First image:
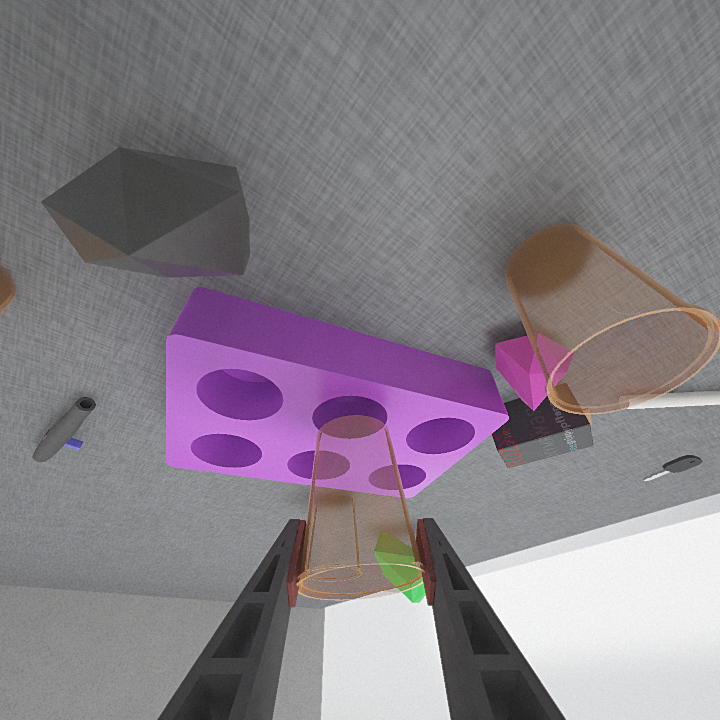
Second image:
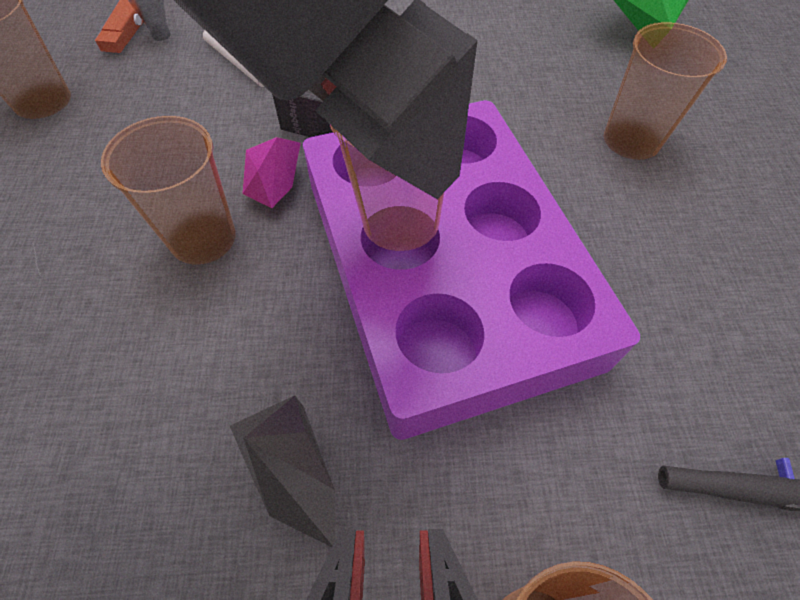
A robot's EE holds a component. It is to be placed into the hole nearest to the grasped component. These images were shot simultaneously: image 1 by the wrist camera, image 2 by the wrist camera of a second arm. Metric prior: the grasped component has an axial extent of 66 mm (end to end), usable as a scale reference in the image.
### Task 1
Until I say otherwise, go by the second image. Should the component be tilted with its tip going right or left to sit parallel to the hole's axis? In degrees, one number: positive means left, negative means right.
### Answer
3
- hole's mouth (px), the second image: (400, 236)
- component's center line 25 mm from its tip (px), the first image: (356, 483)
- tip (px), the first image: (353, 437)
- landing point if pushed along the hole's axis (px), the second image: (400, 232)
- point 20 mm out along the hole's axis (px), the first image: (350, 452)
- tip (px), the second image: (401, 219)
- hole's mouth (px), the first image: (350, 418)
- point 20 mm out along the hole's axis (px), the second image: (401, 210)
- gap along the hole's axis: 10.2 mm
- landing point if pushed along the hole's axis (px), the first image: (353, 420)
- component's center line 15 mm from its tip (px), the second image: (399, 198)
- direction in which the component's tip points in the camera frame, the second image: [0.04, 0.51, 0.86]
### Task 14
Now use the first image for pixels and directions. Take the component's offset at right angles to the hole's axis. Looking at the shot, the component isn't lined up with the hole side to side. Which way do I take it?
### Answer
Left
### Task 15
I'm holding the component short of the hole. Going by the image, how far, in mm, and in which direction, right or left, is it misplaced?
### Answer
1.6 mm, right
